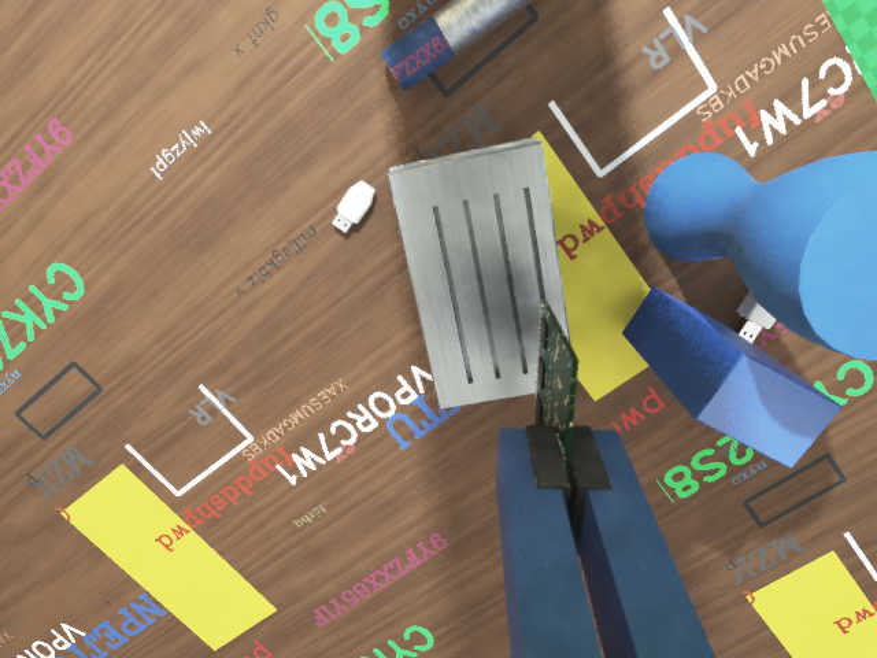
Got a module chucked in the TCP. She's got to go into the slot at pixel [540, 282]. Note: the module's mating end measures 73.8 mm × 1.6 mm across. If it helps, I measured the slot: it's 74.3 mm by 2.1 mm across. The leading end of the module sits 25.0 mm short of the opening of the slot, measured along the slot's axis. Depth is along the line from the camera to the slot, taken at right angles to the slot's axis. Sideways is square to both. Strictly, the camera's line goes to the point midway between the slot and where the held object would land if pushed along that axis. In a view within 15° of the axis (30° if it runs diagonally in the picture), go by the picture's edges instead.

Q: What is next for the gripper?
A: Turn the module 11.8° counterclockwise, as seen from its back end. Shift the module 17.0 mm right and 32.5 mm closer to the camera. Then push it straight in.
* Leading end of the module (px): x=537, y=394
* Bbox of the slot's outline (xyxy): [523, 190, 555, 367]
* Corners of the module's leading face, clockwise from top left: x=540, y=302, x=545, y=302, x=534, y=477, x=529, y=477
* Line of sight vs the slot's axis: 15.6°
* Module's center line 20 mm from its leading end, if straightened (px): x=544, y=419
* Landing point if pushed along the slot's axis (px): x=529, y=369
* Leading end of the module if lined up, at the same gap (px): x=550, y=299
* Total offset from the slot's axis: 36.7 mm
